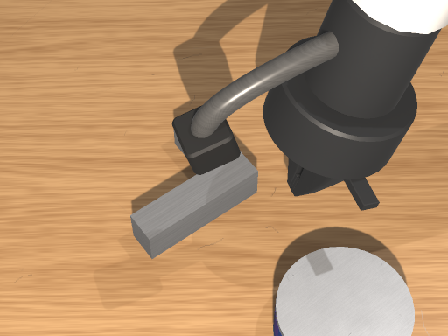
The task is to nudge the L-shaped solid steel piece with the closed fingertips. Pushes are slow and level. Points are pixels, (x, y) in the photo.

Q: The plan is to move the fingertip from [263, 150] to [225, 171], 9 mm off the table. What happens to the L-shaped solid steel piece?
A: It slides along with almost no turn.
